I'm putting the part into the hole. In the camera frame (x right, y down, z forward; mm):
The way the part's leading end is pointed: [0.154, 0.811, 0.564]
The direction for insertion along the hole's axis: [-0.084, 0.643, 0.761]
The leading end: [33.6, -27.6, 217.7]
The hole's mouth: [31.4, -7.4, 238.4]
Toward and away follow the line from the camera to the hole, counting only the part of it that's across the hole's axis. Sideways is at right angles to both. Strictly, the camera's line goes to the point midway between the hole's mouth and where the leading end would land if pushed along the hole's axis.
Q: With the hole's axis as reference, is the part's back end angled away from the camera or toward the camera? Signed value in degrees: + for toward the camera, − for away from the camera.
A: -11
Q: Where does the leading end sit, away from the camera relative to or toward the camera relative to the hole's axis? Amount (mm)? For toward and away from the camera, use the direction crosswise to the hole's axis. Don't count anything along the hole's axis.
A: Away, 2 mm
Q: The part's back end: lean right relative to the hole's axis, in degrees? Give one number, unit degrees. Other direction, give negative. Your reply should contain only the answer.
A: -17
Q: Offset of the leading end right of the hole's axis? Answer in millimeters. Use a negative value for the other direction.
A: -1
